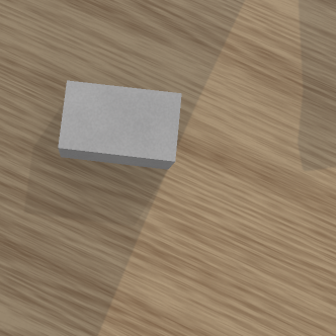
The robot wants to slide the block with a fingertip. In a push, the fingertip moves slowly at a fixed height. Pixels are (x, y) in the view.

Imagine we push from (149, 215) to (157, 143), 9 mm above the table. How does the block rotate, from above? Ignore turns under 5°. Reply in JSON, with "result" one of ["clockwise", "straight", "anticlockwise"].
{"result": "anticlockwise"}

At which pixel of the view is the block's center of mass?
(119, 126)

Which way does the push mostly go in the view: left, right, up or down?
up
